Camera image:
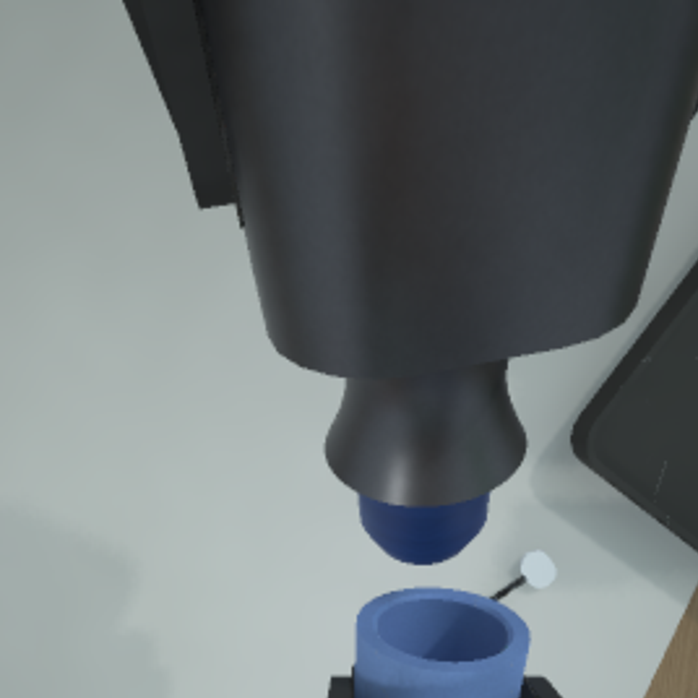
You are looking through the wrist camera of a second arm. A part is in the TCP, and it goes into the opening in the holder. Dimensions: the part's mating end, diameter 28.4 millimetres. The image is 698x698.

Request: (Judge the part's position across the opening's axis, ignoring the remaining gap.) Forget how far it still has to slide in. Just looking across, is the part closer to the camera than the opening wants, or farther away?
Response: farther away
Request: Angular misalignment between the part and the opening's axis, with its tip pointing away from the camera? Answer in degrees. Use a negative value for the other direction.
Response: 24
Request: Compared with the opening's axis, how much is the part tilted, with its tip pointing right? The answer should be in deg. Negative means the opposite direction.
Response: 3
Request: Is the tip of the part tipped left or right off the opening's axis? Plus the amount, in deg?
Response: Right, 3°
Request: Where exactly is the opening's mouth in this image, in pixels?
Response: [442, 624]
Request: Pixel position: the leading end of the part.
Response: [422, 530]
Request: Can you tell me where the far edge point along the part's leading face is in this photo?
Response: [425, 499]
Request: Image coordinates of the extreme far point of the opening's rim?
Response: [443, 596]
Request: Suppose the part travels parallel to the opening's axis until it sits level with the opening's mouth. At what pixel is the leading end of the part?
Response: [417, 590]
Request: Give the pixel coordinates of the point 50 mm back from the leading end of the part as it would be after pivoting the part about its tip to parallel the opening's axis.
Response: [445, 278]
